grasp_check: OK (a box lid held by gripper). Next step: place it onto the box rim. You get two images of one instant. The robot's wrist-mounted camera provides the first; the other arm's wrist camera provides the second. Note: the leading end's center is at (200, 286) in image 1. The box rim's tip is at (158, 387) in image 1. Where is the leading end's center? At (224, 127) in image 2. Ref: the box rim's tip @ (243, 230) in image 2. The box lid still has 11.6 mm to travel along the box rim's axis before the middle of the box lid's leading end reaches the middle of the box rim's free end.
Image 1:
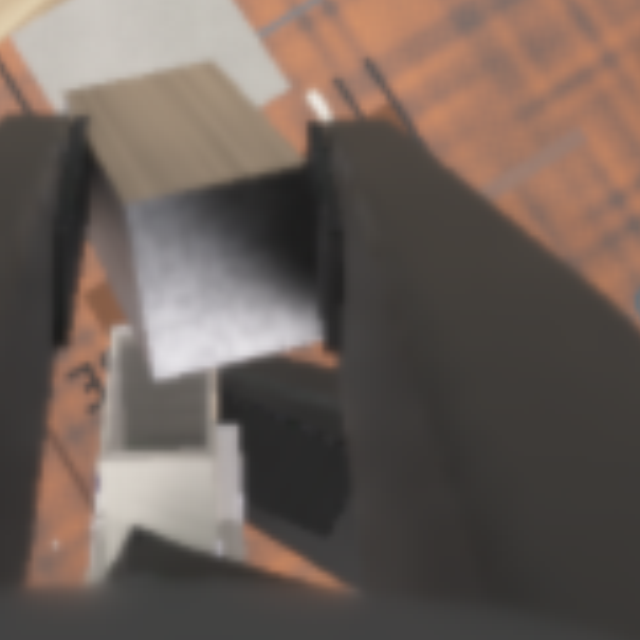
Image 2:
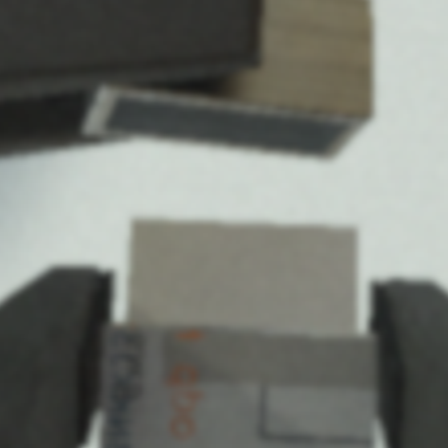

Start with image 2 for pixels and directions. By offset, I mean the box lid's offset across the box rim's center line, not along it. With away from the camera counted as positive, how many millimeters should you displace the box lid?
4.7 mm
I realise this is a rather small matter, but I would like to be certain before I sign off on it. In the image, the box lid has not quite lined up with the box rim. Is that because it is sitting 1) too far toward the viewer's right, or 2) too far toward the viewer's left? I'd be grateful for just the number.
2
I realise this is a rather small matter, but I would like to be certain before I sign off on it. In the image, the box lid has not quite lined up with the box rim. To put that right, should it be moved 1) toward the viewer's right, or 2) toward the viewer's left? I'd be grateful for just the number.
1
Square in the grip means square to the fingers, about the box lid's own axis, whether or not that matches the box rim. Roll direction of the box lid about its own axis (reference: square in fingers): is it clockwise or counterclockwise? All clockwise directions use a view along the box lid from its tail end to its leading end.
Counterclockwise
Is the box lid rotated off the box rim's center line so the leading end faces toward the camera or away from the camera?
Toward
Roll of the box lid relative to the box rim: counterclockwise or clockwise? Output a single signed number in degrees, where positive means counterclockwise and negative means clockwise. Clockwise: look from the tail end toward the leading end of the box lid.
14
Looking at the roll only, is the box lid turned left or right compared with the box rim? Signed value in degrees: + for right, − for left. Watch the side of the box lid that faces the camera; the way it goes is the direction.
14
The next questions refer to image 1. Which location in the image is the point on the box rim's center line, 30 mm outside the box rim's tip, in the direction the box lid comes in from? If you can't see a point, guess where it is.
(137, 94)
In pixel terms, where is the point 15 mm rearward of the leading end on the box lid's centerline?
(175, 137)
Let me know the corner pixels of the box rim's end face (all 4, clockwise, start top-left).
(112, 326), (210, 322), (213, 458), (98, 462)
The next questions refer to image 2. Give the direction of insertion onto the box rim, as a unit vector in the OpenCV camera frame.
[-0.05, 0.96, -0.28]
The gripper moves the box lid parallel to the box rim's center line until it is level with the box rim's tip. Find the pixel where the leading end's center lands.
(221, 221)
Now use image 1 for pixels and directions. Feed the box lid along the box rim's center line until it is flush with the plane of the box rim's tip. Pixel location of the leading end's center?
(207, 398)
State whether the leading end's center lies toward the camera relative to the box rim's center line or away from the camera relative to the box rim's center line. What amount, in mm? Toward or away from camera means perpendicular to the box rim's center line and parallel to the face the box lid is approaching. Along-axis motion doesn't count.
Toward, 2.8 mm
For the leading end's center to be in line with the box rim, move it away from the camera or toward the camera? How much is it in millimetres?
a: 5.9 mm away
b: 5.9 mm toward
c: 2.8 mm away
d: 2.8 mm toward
c
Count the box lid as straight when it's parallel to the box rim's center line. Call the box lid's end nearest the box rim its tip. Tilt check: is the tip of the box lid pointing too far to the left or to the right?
right
